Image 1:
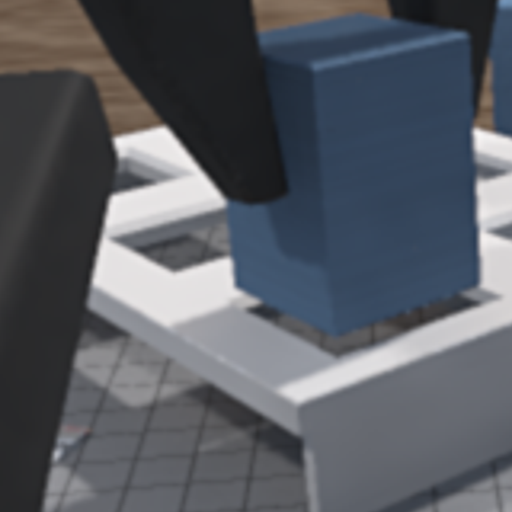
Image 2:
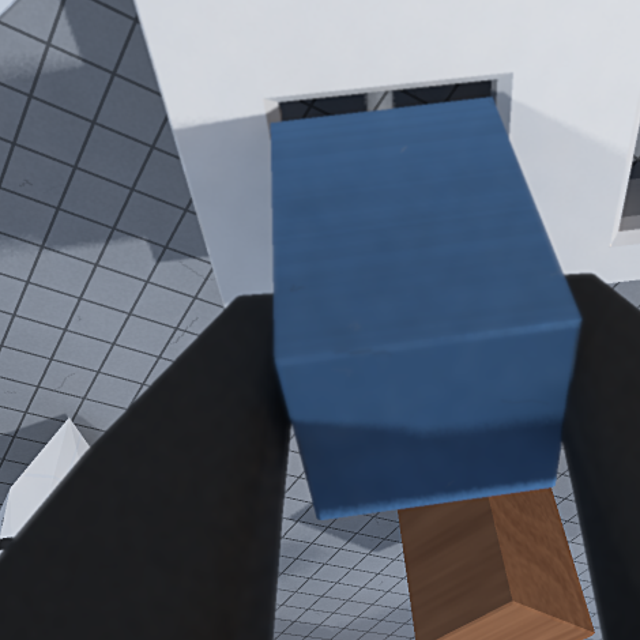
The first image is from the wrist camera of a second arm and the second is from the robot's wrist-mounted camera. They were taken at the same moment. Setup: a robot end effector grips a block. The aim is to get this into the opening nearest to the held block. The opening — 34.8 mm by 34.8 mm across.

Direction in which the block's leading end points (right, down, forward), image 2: [-0.13, -0.71, 0.69]
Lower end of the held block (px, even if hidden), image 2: (389, 197)
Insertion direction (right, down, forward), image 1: [0.05, 0.96, 0.26]
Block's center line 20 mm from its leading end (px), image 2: (404, 277)
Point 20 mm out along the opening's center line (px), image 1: (356, 200)
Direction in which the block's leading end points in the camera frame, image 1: [0.05, 0.96, 0.26]
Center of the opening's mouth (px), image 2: (395, 188)
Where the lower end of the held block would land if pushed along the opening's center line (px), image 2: (387, 189)
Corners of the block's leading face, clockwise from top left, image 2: (274, 123), (487, 98), (483, 258), (306, 281)
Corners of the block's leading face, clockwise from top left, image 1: (238, 290), (375, 246), (478, 286), (335, 338)
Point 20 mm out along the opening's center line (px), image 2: (411, 265)
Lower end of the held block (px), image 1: (357, 288)
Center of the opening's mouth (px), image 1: (364, 298)
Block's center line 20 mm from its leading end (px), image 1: (349, 189)
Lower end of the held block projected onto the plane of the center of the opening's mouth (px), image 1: (358, 300)
